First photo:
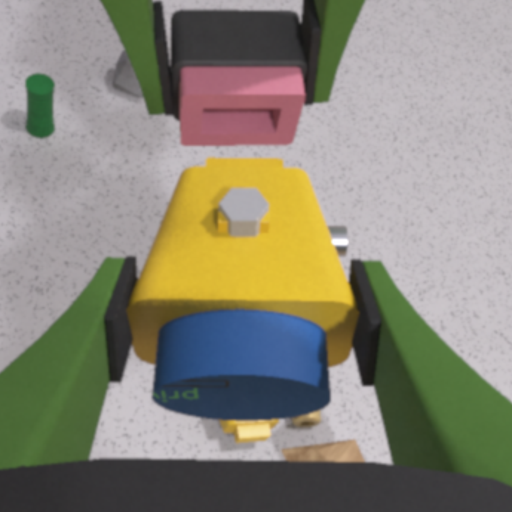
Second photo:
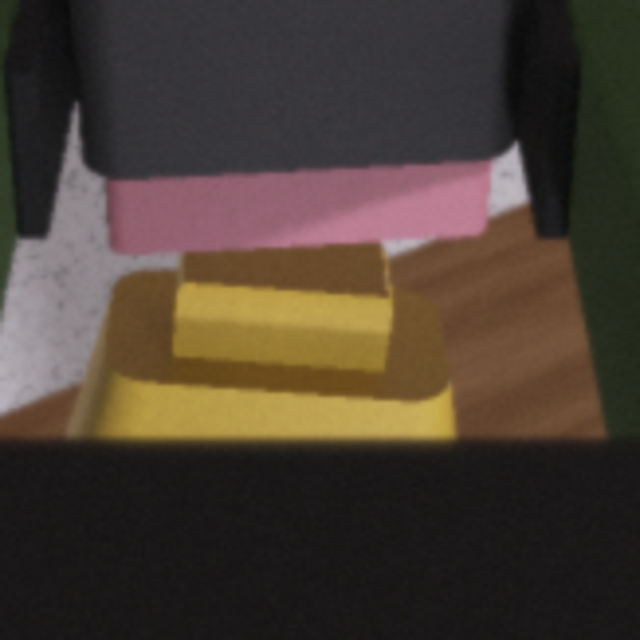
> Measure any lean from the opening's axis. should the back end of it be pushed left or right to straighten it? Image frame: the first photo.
right

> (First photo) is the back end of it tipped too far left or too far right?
left

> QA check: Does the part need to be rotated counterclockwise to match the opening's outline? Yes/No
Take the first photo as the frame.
No

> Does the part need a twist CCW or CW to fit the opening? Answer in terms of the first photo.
It needs a 5° twist CW.

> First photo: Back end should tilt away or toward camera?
away

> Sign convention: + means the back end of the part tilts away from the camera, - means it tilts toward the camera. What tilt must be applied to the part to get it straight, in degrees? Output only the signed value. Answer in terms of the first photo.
+12

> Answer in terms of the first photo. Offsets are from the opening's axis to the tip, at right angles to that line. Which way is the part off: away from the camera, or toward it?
away

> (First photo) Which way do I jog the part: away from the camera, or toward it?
toward
